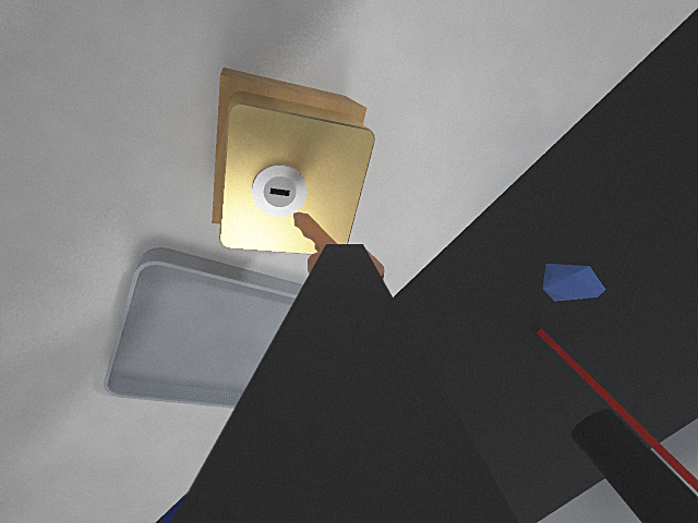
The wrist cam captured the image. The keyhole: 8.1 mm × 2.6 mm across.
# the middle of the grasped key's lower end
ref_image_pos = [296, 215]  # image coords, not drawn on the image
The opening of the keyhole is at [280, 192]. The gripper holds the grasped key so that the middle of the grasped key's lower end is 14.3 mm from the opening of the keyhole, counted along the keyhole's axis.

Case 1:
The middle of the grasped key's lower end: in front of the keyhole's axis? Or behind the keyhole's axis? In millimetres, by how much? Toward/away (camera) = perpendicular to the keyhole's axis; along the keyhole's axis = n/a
behind, 5.4 mm
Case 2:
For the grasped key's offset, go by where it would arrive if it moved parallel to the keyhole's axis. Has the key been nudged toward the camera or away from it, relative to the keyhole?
Away from it
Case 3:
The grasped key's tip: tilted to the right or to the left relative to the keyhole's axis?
left
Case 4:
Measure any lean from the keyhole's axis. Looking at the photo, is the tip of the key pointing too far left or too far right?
It's pointing too far left.
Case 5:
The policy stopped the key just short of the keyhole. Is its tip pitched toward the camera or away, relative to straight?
Its tip is pitched toward the camera.
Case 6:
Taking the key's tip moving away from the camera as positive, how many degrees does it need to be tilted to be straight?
6°
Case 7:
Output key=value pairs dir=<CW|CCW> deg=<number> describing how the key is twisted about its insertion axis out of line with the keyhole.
dir=CCW deg=13
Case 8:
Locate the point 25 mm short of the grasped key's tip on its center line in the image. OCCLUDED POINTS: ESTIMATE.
[323, 245]
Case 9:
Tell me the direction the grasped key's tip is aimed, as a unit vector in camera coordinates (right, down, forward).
[-0.48, -0.51, 0.71]
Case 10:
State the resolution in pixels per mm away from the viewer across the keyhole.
2.3
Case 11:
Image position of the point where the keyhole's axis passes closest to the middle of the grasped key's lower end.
[283, 205]
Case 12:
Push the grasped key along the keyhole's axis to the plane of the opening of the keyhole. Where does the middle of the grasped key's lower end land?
[291, 201]
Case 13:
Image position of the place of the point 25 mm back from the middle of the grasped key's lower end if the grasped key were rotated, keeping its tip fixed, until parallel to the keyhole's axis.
[306, 245]
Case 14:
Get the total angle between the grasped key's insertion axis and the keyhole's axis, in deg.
15°
